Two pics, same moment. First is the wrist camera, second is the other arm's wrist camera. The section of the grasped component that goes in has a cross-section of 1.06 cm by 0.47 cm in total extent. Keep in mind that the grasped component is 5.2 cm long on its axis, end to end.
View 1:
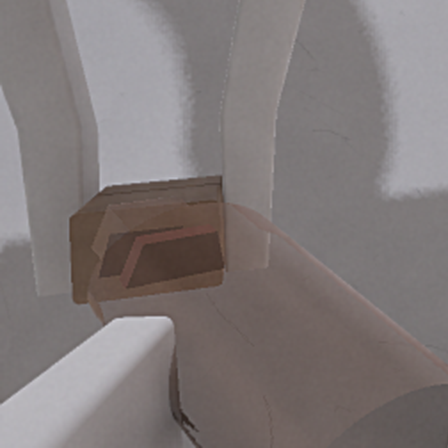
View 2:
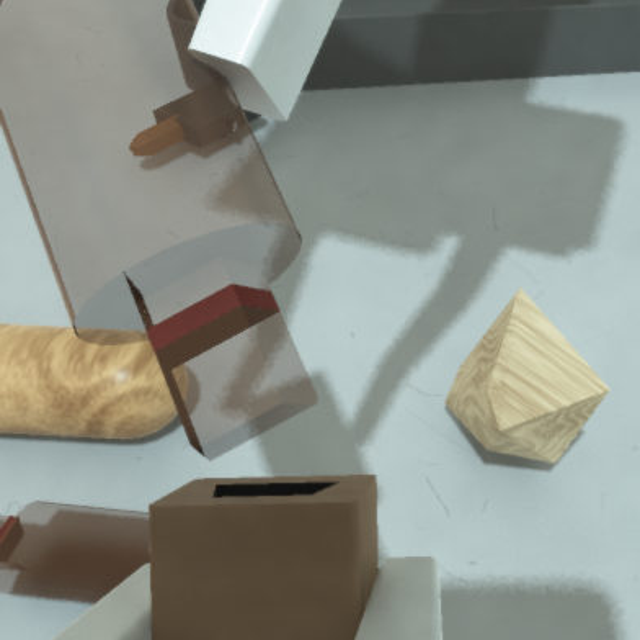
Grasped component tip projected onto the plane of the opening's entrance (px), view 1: (146, 210)
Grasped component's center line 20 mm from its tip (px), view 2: (167, 225)

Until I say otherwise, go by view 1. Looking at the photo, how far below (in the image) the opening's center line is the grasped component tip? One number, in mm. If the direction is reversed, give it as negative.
-4.9

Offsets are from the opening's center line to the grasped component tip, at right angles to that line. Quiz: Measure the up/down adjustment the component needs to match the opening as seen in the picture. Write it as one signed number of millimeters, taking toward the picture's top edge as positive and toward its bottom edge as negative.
-4.9 mm
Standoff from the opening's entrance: 5.9 mm
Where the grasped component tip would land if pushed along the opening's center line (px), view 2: (252, 503)
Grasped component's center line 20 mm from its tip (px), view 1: (216, 295)
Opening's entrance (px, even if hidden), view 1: (147, 250)

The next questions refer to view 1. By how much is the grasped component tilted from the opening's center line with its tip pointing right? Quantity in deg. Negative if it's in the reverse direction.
-27

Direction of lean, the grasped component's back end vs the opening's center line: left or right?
Right

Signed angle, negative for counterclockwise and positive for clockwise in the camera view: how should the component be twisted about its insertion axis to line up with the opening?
-5°

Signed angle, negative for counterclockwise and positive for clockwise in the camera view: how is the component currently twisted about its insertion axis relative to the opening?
5°

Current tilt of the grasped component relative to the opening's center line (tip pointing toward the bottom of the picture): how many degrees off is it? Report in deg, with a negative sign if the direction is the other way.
-15

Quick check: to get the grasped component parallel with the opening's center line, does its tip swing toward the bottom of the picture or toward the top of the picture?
Down
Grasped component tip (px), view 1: (140, 219)
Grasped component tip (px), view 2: (251, 429)

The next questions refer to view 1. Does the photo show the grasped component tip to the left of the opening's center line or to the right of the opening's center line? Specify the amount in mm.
Left, 0.2 mm
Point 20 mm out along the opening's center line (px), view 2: (266, 257)
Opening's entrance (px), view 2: (270, 489)

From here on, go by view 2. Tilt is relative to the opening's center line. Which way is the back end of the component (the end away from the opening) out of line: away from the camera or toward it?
Away from the camera

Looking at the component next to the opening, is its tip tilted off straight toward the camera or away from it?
Its tip is tilted off toward the camera.

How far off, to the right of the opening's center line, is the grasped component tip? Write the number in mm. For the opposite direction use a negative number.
-1.5
